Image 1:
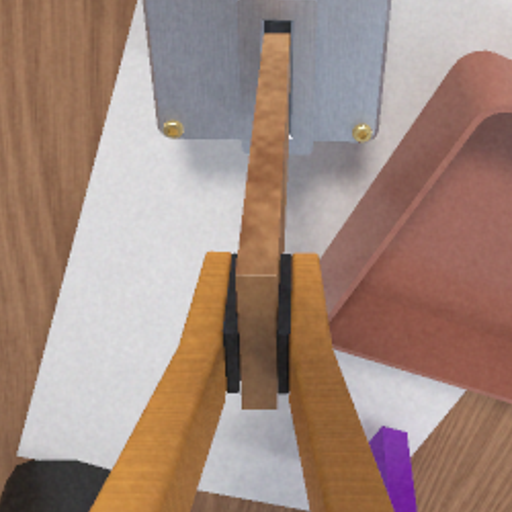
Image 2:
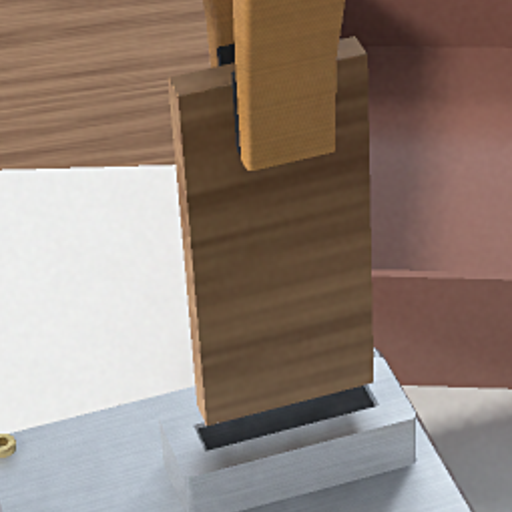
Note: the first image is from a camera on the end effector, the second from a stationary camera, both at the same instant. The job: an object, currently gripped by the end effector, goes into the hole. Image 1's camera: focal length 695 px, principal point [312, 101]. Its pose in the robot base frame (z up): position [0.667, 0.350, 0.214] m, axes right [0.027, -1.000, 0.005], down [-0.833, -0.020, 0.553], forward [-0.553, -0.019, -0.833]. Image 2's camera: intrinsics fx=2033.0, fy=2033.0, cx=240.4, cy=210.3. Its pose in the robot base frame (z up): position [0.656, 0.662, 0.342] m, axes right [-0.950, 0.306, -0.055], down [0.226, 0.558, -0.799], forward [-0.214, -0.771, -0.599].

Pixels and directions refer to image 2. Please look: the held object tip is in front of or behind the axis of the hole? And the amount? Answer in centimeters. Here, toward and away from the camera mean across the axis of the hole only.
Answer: behind, 0.01 cm

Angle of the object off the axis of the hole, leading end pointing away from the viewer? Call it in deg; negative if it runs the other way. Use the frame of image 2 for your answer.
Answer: 0

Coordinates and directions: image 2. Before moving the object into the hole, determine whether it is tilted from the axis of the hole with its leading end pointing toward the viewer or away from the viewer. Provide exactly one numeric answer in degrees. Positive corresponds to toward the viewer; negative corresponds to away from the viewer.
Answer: 0
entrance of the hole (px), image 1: [277, 81]
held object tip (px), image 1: [277, 93]
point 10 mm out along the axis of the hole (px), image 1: [276, 101]
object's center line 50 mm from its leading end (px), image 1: [267, 220]
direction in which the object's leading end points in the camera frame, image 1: [0.00, -0.55, 0.83]
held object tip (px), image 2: [285, 394]
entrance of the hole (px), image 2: [286, 415]
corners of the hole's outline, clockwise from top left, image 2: [197, 426], [363, 383], [375, 404], [207, 448]
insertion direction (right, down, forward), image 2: [0.05, 0.80, 0.60]
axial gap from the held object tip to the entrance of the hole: 0.57 cm
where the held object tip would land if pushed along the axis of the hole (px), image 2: [286, 414]
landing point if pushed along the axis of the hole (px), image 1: [277, 82]

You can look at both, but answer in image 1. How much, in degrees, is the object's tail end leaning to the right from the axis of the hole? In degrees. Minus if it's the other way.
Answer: 0

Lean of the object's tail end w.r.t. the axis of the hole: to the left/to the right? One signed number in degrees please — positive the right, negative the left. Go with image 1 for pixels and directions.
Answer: 0
